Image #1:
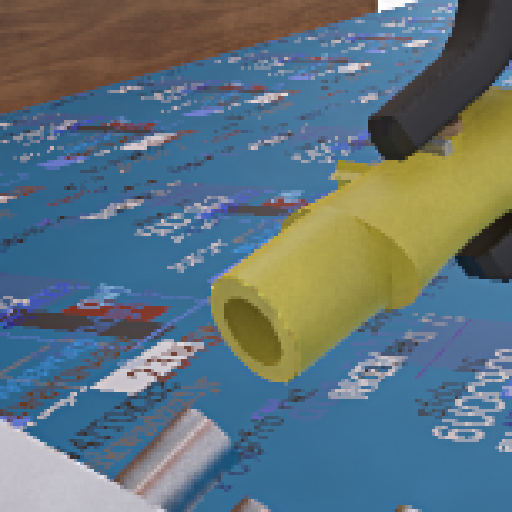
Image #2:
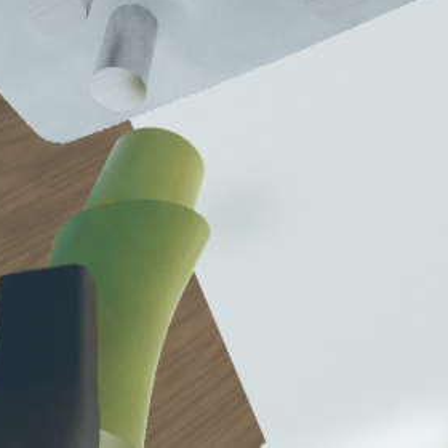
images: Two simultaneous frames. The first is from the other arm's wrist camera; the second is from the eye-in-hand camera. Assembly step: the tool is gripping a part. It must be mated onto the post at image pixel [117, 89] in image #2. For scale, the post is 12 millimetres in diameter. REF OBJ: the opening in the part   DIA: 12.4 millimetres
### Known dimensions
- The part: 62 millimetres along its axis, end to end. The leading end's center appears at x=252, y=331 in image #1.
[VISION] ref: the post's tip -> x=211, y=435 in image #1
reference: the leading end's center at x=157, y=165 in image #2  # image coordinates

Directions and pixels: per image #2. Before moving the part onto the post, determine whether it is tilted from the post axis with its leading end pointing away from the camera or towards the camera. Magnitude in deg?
6 deg away
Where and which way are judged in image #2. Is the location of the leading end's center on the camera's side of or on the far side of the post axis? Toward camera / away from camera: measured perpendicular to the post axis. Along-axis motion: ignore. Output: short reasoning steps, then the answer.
Image #2: leading end at x=157, y=165, post at x=117, y=89
Image #1: leading end at x=252, y=331, post at x=211, y=435
Let g be the gap along the axis, d the offset away from image #2's camera, and s the offset to the right in image #2
s ≈ 10.9 mm
In image #2 it looks 12.8 mm out along the axis: 0.66 g + 0.75 d - 0.05 s = 12.8
In image #1 it looks 15.6 mm out along the axis: 0.96 g - 0.01 d + 0.28 s = 15.6
Solving: g = 13.1 mm, d = 6.2 mm
So: Far side
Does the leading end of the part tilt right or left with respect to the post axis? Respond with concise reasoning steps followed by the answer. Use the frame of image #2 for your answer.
Leading end at x=157, y=165
30 mm back along its center line: x=112, y=277
If it were straight, that would be at x=136, y=293
The difference has a component of 27.3 px left
At about 6.04 px/mm, that's 27.3 / 6.04 = 4.5 mm
Its back end leans asin(4.5 / 30) = 9° that way, so its leading end points right
So: Right
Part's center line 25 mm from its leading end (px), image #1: x=362, y=247
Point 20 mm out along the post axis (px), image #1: x=295, y=350
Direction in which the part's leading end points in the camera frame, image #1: [-0.70, 0.59, -0.41]
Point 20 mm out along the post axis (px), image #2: x=100, y=159
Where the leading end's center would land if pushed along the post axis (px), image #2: x=164, y=120
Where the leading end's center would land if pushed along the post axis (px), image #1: x=193, y=390
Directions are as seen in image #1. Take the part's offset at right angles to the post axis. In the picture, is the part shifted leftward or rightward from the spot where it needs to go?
It's shifted leftward.
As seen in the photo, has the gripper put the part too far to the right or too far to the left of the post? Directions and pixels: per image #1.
It has put it too far to the left.
